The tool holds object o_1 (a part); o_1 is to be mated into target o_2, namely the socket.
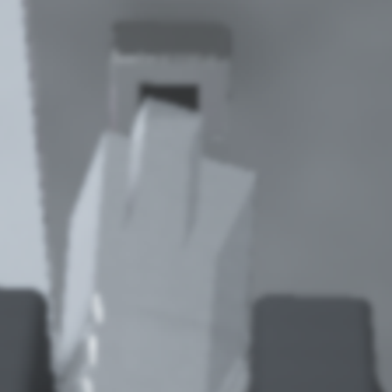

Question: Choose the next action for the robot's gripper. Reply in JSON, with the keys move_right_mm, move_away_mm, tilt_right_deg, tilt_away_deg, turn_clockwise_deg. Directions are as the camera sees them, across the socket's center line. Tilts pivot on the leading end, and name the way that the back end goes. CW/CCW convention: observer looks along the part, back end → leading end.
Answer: {"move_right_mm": -0.1, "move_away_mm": 0.1, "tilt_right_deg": 0, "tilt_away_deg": 0, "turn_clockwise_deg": -18}

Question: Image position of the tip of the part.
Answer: (168, 120)

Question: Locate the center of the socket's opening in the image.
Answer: (169, 100)

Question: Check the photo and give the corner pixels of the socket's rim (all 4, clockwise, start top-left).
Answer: (137, 82), (200, 84), (199, 118), (138, 116)

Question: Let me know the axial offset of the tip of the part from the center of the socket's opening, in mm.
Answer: 2 mm

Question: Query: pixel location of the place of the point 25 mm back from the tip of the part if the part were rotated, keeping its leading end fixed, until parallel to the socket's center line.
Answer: (149, 365)

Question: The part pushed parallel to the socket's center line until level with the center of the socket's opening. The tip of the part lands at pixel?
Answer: (170, 100)

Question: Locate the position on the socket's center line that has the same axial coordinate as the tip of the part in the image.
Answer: (167, 120)

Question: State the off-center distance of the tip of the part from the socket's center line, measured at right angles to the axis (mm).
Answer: 0 mm
